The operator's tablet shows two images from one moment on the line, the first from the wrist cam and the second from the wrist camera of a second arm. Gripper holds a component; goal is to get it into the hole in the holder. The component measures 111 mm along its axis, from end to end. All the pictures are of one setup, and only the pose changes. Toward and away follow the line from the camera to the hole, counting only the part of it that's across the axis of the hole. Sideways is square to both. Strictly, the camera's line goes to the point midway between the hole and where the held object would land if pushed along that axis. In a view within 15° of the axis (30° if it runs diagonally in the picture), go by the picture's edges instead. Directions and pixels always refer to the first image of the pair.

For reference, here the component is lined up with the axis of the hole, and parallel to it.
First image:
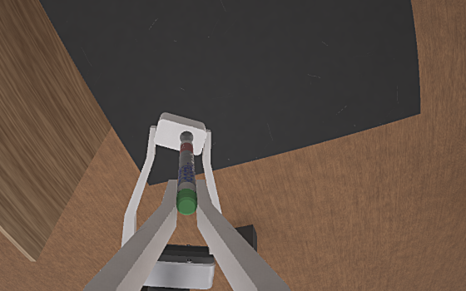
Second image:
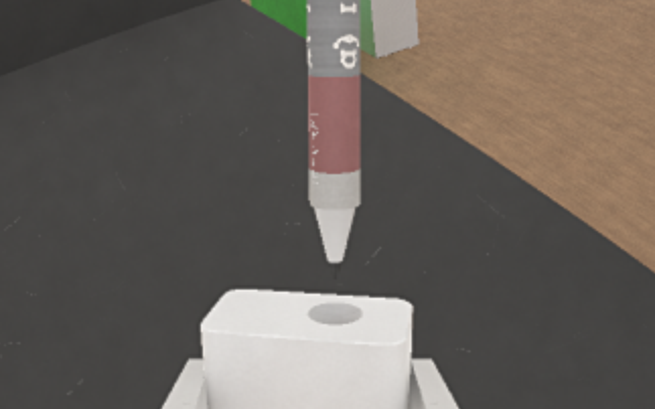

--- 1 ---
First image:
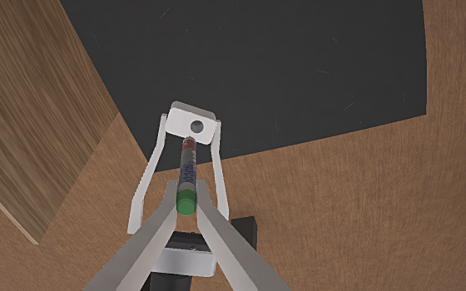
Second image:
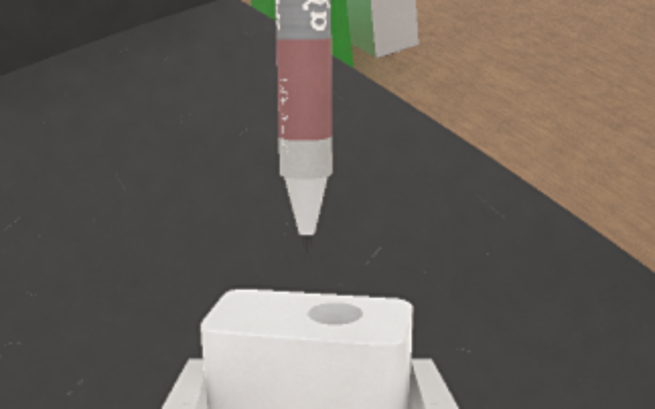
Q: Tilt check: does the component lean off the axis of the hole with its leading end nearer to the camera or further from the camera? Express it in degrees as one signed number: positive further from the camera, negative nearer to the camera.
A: 0
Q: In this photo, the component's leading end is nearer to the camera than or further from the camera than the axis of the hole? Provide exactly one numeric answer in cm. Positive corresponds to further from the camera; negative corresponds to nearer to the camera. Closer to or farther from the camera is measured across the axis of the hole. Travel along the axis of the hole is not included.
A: 0.38
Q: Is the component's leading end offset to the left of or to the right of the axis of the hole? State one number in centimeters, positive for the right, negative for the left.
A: -0.58
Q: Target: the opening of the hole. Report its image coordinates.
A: (197, 126)

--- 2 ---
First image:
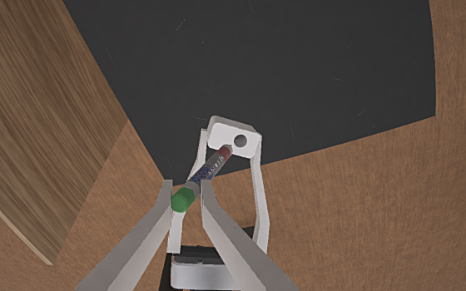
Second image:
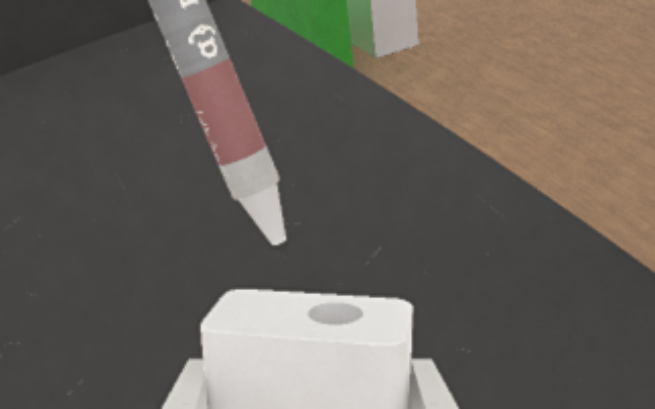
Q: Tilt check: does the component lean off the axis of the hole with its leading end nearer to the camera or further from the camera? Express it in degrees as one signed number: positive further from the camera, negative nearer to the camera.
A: 12
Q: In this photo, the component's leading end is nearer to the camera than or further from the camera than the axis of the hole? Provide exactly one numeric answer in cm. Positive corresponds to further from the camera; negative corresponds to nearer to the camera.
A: -0.48
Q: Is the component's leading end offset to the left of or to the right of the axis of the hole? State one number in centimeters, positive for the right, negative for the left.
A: -0.83
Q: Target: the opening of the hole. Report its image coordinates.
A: (240, 141)

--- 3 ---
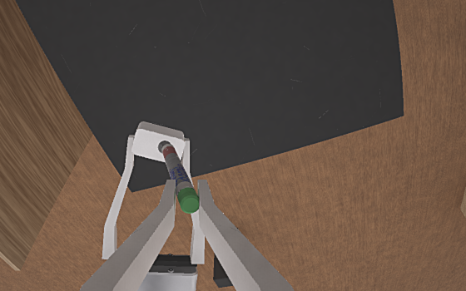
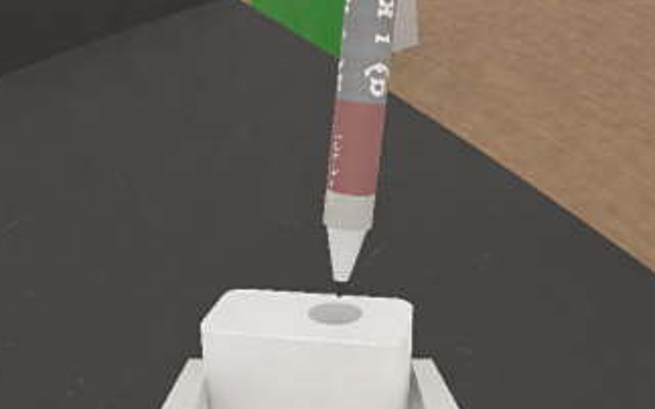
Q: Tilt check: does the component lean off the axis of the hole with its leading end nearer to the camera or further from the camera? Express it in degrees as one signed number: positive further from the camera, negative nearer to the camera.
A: 2
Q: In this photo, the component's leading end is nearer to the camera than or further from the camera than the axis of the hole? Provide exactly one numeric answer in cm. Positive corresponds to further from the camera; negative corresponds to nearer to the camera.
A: -0.29
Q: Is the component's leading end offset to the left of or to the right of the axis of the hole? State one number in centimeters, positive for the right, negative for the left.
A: 0.09
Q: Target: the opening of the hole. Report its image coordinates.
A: (164, 147)

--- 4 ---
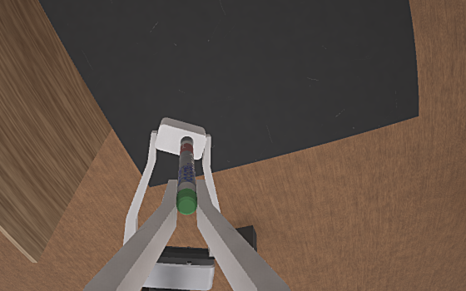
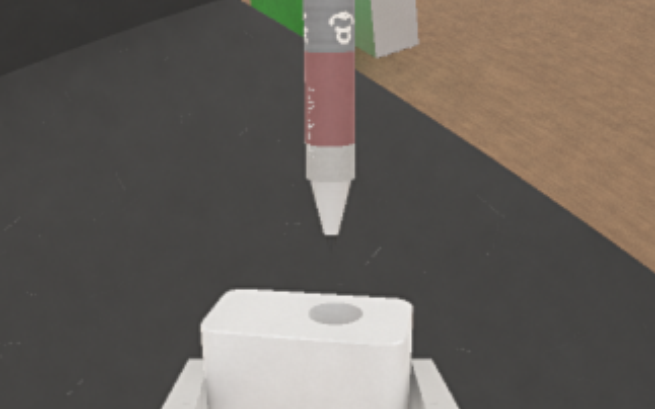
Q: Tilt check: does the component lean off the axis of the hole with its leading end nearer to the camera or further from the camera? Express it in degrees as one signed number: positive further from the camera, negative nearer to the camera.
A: 0
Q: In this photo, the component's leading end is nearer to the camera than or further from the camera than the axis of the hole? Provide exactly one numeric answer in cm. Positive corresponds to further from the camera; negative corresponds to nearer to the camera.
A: -0.48
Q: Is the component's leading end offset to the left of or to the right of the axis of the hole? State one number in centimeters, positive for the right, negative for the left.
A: -0.02
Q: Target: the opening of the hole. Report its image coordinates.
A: (186, 142)

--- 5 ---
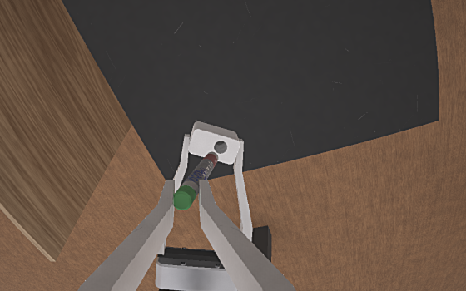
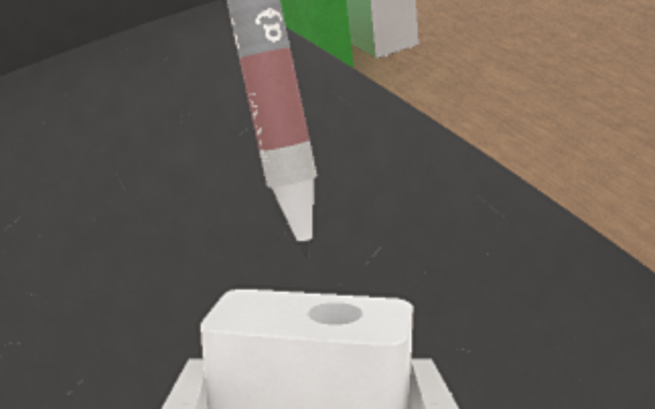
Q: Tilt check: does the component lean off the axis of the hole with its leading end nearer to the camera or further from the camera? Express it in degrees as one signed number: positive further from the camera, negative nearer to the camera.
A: 9
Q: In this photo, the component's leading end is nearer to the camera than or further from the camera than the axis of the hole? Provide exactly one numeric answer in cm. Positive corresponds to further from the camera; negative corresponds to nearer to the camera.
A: 0.06
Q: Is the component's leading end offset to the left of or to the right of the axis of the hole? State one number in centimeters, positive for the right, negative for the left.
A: -0.55
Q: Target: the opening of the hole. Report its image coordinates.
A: (220, 147)
